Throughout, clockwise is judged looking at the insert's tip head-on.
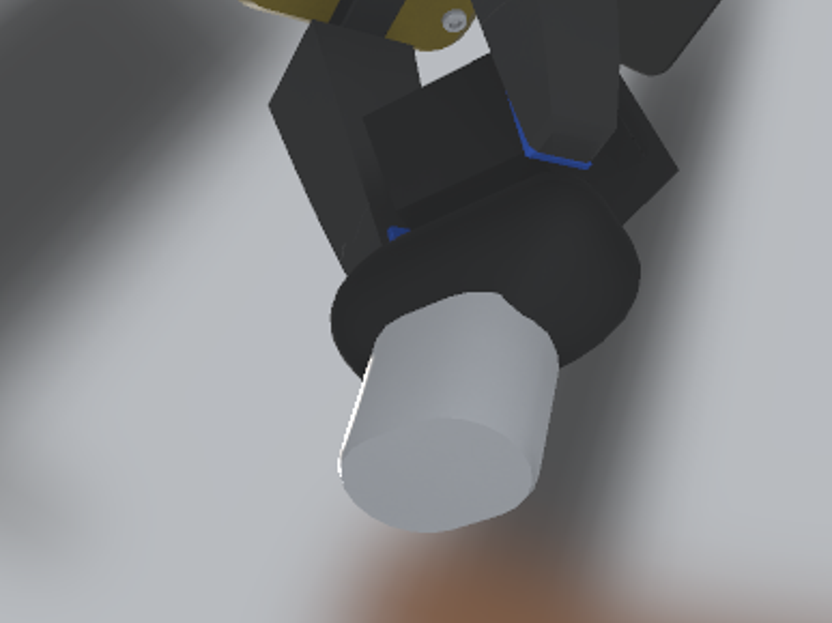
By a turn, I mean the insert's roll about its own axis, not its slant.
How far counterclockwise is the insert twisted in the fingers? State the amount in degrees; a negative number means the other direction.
-28
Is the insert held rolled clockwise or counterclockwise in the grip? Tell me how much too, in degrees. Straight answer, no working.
Clockwise, 28°
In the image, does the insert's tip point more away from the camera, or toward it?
Toward
